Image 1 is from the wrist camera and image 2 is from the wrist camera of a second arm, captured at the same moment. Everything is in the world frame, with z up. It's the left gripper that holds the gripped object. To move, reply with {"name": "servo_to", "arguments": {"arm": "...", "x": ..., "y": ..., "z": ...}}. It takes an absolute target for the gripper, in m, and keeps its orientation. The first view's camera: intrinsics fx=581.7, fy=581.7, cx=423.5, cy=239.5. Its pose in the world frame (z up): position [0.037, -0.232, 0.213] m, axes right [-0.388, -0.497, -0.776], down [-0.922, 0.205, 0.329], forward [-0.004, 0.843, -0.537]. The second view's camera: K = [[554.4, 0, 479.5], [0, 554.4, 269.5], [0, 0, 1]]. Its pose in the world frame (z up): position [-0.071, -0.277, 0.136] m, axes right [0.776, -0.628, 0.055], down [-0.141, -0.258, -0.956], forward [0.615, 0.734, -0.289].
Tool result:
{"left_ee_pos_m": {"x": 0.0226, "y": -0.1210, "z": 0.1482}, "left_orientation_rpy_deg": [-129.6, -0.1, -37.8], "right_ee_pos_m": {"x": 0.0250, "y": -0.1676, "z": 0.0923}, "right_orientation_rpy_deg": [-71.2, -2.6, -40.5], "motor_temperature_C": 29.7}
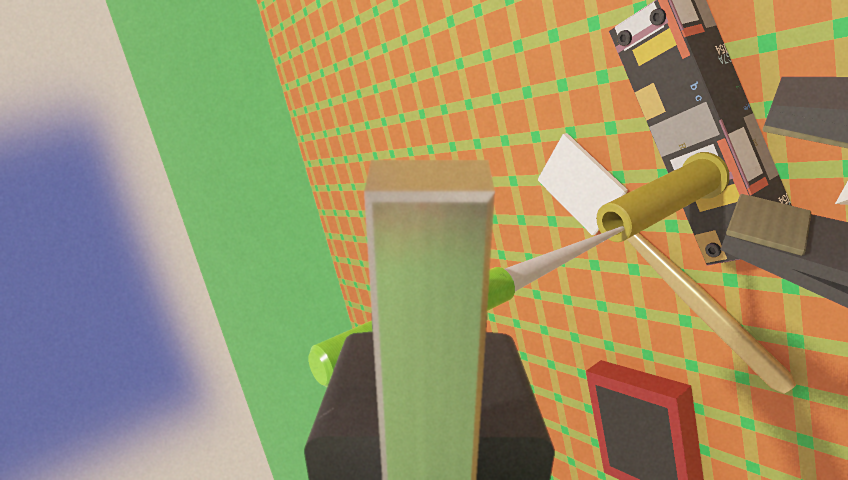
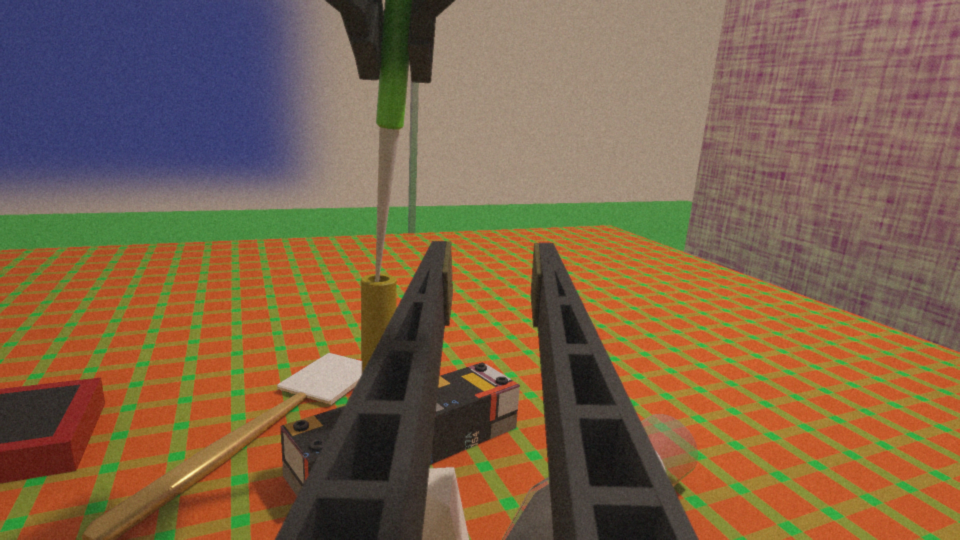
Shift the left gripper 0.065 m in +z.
{"name": "servo_to", "arguments": {"arm": "left", "x": 0.0226, "y": -0.1210, "z": 0.2132}}
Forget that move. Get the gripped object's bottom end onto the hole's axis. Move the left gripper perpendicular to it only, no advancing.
{"name": "servo_to", "arguments": {"arm": "left", "x": 0.0248, "y": -0.1182, "z": 0.1482}}
